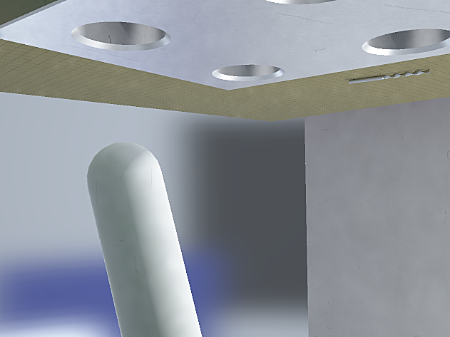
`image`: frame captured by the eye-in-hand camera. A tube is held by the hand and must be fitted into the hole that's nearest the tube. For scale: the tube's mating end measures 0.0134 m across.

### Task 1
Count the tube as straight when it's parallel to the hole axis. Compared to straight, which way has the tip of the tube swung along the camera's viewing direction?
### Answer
Away from the camera
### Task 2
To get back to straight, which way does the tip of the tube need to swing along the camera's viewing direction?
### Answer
Toward the camera
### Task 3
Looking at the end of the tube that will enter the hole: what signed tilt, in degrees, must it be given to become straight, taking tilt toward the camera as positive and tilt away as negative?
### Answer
8°
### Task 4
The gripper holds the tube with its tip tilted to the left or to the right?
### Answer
The tip is tilted to the left.
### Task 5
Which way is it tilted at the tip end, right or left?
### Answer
left
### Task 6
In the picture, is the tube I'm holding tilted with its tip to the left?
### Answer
Yes
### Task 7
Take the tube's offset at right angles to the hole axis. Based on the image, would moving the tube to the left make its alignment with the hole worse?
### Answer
Yes
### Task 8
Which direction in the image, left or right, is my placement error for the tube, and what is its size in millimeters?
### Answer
Left, 1 mm
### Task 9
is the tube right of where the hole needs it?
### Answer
no
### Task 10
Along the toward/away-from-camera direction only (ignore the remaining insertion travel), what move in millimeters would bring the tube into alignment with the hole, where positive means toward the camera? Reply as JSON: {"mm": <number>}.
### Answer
{"mm": -5}
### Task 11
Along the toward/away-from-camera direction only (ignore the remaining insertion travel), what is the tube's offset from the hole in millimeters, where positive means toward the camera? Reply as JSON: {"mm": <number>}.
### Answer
{"mm": 5}
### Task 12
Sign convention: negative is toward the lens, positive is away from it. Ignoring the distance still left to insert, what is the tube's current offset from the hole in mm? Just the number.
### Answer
-5
